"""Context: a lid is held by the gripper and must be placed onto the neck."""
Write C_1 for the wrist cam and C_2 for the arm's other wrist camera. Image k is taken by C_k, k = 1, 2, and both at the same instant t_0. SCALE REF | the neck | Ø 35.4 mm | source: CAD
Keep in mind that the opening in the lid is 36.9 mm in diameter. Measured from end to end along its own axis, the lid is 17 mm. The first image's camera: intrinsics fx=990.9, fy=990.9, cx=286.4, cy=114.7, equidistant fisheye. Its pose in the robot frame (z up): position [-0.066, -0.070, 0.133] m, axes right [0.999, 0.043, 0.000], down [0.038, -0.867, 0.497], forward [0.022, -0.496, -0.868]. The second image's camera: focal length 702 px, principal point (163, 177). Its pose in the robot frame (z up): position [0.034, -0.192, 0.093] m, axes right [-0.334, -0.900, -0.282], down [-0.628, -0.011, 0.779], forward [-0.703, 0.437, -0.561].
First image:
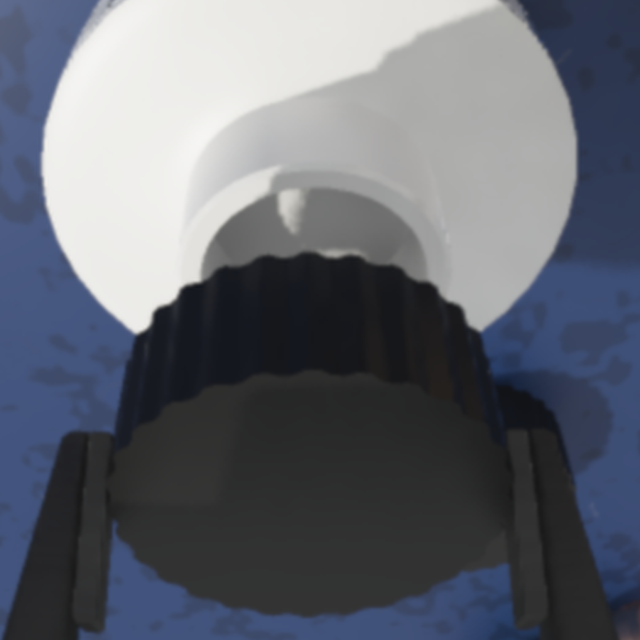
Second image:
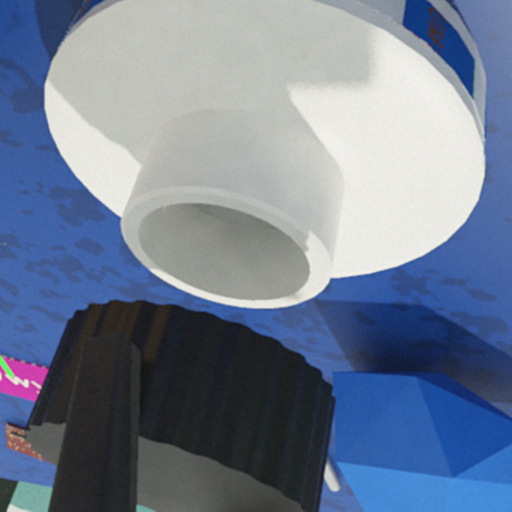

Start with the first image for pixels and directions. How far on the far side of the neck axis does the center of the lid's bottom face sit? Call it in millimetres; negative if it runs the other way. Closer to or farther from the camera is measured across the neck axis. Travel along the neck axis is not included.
0.4
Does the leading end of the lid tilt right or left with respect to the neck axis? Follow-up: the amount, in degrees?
0 degrees
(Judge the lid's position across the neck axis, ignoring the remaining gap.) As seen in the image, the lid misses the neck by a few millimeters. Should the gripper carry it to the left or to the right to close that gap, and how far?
To the right, 1.1 mm
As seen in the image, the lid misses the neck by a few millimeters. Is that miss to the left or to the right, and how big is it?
To the left, 1.1 mm
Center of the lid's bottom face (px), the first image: (307, 394)
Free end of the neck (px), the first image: (314, 282)
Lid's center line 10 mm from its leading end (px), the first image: (309, 462)
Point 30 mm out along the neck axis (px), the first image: (320, 463)
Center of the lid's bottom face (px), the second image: (196, 369)
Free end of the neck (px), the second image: (221, 255)
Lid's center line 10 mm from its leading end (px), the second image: (178, 435)
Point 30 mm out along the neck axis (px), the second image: (171, 435)
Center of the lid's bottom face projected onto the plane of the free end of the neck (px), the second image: (226, 259)
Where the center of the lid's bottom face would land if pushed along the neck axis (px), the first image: (305, 284)
